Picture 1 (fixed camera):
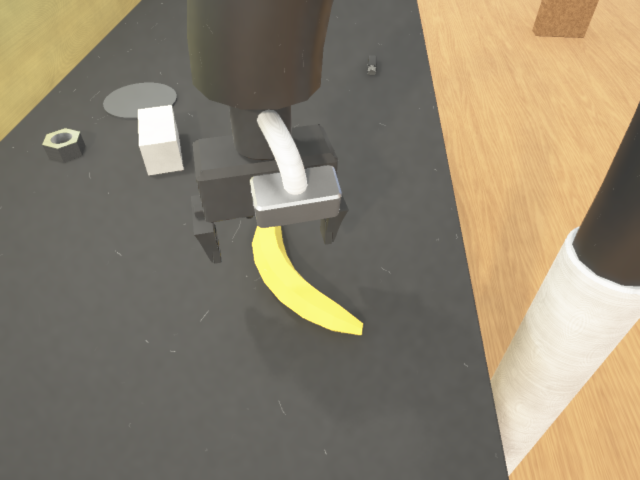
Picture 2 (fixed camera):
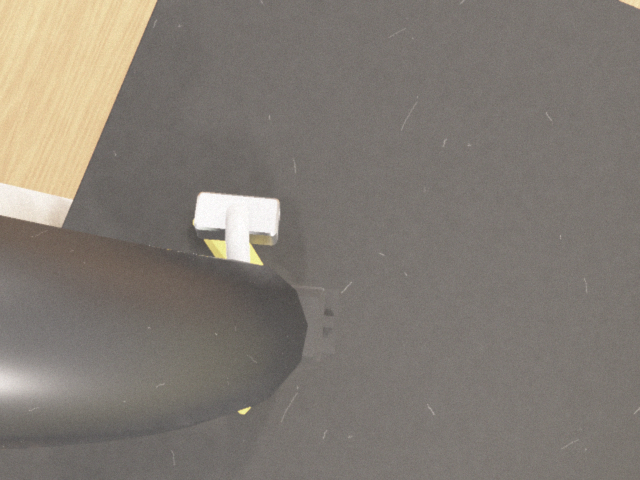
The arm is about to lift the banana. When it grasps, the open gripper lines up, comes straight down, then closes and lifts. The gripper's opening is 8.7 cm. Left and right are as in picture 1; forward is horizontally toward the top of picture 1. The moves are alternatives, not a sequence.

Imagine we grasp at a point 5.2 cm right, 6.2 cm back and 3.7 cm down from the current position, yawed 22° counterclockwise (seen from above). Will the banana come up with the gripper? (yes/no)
no

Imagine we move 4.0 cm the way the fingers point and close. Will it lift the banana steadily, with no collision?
Yes

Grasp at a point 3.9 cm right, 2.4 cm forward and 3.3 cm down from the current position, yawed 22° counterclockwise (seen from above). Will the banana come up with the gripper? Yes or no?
No

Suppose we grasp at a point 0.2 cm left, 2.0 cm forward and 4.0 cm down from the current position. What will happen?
It's held firmly, and lifts cleanly.

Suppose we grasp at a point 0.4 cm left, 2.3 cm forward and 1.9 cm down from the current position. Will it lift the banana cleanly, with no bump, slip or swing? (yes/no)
no

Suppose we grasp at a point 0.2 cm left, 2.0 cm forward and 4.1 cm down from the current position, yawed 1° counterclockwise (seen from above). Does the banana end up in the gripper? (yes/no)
yes
